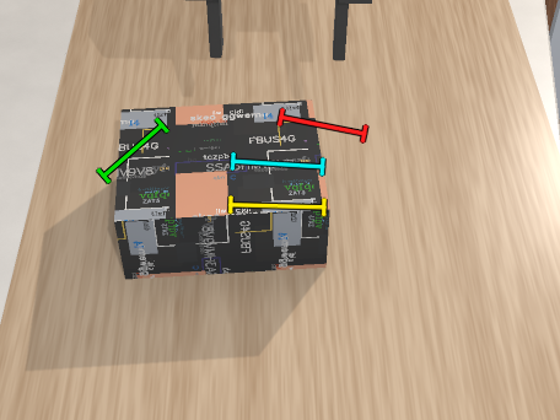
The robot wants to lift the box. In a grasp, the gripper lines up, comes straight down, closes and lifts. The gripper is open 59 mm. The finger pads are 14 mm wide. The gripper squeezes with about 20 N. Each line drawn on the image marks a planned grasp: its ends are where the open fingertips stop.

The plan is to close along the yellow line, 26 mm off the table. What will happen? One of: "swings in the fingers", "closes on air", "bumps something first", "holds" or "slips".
bumps something first
